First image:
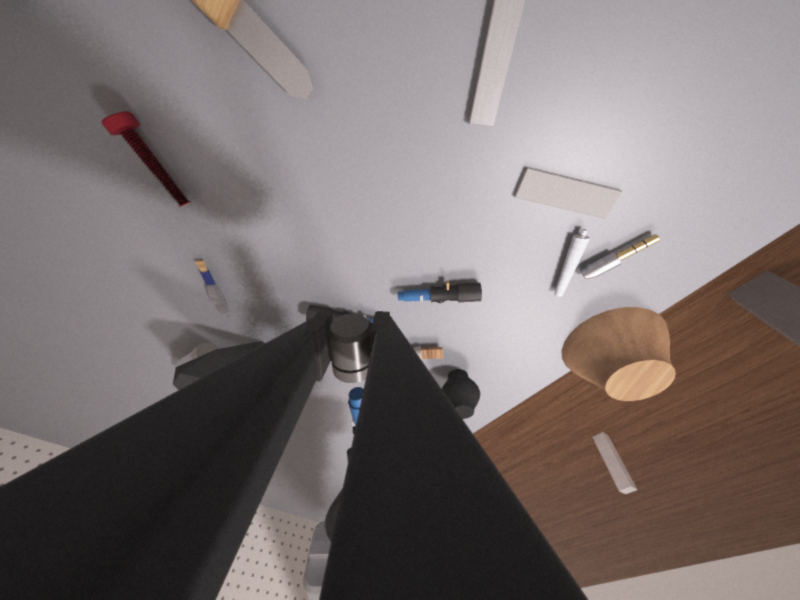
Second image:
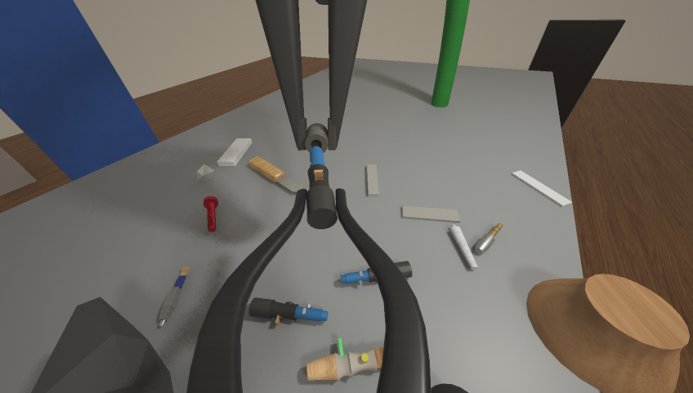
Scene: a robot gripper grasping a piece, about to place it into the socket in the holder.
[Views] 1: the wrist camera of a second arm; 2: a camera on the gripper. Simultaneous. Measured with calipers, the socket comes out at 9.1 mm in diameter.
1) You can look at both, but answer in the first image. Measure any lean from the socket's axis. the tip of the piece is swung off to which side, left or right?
left
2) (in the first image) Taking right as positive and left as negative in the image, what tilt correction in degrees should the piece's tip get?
5.4°
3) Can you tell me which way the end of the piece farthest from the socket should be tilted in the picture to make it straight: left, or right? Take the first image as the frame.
Left
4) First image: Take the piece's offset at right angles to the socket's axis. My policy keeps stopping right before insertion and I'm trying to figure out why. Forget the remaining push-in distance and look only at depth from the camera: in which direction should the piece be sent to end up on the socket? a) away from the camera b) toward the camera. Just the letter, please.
a
